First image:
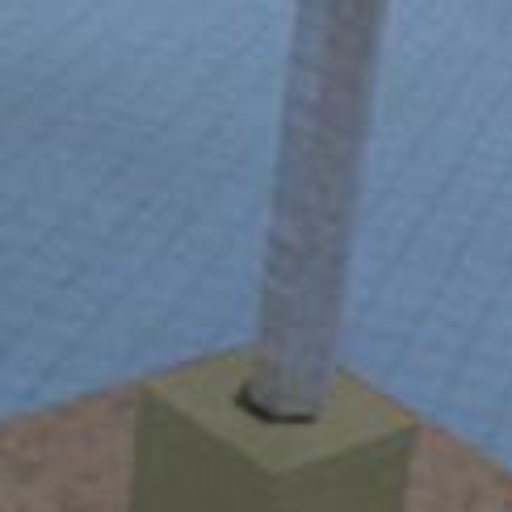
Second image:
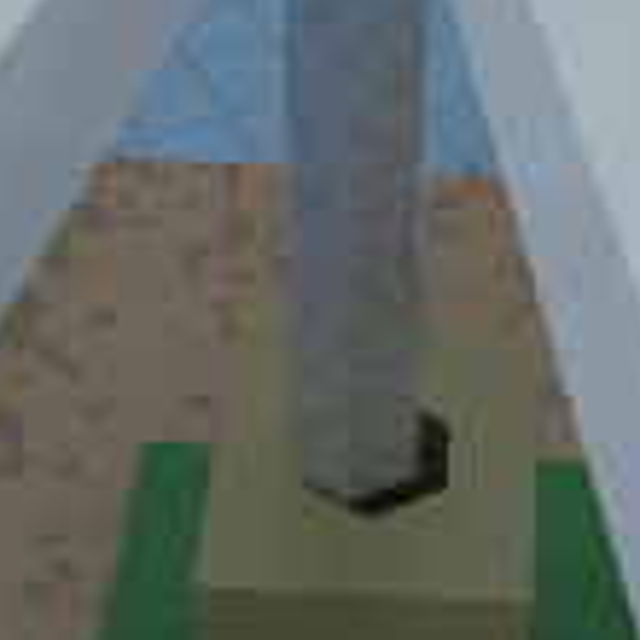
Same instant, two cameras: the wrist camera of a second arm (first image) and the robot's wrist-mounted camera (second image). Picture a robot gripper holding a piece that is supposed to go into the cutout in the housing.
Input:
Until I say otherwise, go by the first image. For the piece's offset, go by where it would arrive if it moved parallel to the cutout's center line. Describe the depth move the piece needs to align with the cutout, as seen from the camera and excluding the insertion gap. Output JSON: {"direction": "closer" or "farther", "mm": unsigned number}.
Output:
{"direction": "closer", "mm": 1}
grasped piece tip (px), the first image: (289, 398)
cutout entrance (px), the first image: (278, 401)
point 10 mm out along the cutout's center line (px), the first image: (289, 320)
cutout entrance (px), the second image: (376, 452)
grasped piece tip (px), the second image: (354, 447)
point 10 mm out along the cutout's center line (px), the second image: (378, 339)
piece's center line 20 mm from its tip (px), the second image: (357, 213)
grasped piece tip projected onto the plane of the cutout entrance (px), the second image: (354, 449)
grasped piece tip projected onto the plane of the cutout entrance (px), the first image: (289, 399)
